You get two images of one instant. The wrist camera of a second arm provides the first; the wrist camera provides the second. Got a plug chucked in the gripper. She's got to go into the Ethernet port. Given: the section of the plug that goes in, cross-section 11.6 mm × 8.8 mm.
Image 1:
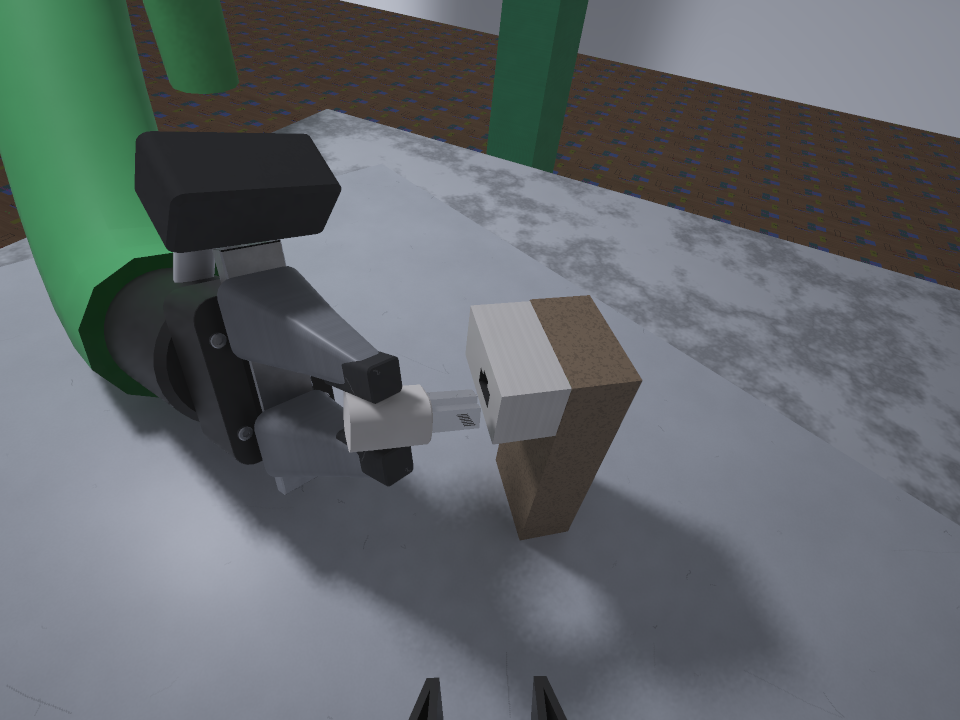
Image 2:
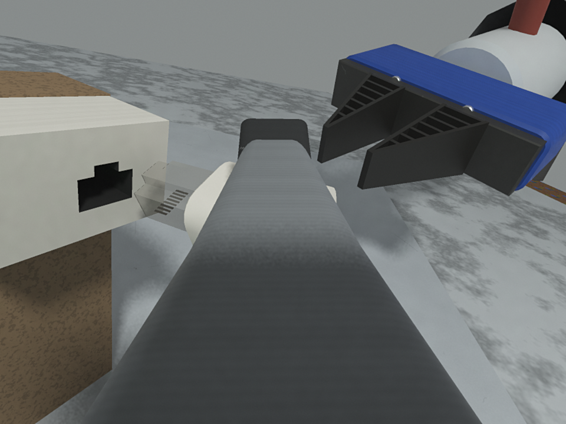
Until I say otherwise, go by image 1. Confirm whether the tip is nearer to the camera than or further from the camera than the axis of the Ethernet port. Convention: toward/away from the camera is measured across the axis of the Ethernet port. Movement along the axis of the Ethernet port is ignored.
nearer
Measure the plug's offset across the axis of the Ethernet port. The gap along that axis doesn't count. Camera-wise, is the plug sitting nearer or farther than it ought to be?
nearer
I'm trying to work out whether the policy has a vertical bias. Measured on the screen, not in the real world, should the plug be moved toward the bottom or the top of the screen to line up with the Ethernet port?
Top
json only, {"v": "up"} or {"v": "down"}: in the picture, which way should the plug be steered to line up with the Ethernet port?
{"v": "up"}
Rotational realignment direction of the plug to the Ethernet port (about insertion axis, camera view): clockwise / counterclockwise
clockwise
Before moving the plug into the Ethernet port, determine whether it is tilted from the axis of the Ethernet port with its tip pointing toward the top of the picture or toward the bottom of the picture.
down
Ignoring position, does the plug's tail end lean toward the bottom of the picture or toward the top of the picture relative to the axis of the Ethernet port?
up
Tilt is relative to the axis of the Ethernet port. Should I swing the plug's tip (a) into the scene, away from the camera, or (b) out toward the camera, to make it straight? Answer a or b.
b
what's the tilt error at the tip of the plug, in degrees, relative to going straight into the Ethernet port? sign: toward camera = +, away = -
-8°
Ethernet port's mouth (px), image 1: x=484, y=387
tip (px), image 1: x=473, y=409
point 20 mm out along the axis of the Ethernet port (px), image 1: x=420, y=394
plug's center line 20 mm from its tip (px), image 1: x=407, y=415
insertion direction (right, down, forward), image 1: [0.97, -0.10, 0.23]
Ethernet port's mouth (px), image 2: x=107, y=189
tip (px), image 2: x=158, y=188
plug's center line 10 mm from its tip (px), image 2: x=195, y=199
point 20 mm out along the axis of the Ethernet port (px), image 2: x=178, y=230
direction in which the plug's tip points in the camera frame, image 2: [-0.88, -0.26, 0.40]
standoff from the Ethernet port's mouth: 5.3 mm
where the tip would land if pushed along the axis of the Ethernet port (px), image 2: x=141, y=179
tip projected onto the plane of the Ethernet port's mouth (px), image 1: x=490, y=407
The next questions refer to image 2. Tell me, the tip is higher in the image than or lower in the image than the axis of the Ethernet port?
higher
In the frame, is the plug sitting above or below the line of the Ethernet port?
Above
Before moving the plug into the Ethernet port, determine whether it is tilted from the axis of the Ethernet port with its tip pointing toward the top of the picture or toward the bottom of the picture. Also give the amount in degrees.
8° down
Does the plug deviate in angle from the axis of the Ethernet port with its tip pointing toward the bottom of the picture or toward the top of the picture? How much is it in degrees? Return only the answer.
8° down
